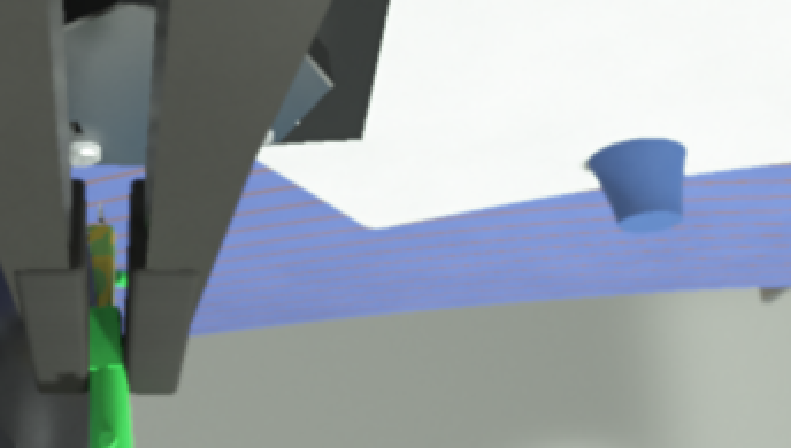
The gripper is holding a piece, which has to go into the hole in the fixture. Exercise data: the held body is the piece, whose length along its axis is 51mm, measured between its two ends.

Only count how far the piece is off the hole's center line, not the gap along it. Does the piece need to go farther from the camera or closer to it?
Farther from the camera, by 3 mm.
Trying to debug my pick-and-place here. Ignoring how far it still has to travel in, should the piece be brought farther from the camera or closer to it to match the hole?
Farther
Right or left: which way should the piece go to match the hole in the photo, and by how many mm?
Left, 4 mm
